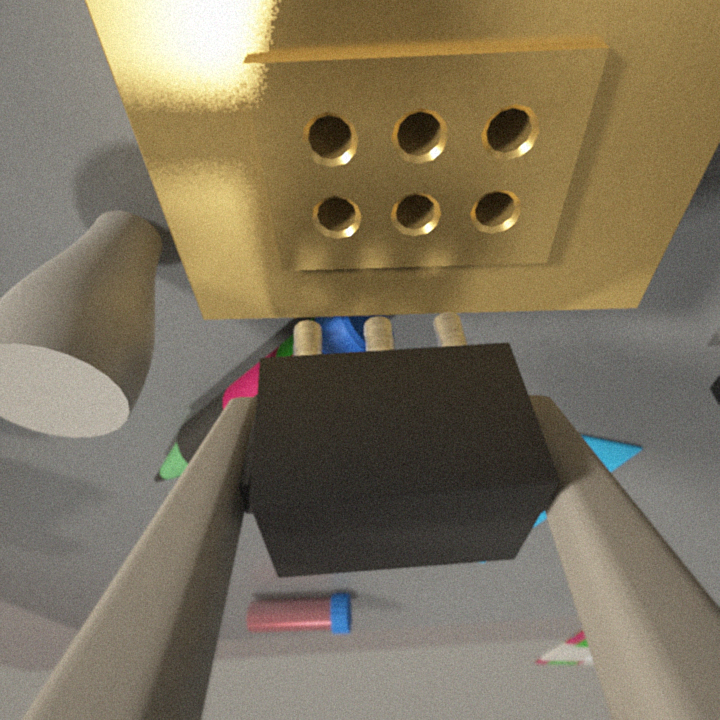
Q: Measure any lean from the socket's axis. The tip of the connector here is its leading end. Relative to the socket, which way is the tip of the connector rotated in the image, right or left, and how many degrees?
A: Left, 4 degrees
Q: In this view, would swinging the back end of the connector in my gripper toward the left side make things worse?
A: No
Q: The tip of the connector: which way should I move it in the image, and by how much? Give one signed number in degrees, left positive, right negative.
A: -4°
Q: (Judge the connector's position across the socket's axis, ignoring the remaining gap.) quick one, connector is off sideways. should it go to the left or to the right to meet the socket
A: to the right
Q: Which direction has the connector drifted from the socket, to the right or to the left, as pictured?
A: It has drifted to the left.
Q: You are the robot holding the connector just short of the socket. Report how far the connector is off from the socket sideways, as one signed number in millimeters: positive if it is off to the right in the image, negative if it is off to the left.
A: -8.3 mm
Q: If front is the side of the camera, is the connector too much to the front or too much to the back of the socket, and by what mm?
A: Too much to the back, 30.1 mm.
